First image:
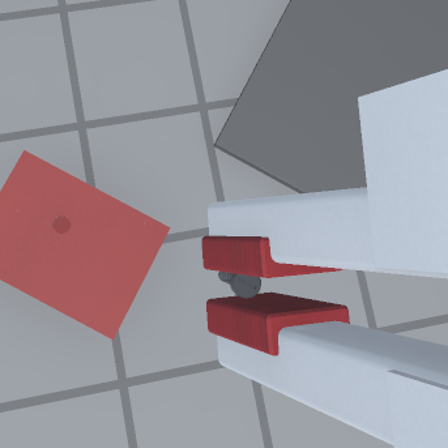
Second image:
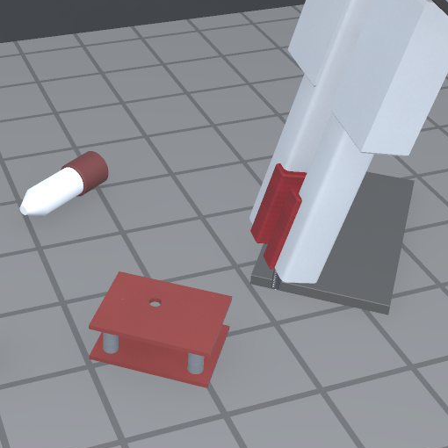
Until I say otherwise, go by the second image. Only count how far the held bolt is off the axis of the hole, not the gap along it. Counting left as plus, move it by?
38.2 mm
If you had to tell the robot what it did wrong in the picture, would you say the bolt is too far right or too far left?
I'd say it's too far right.
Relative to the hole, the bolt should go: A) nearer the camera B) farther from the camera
B
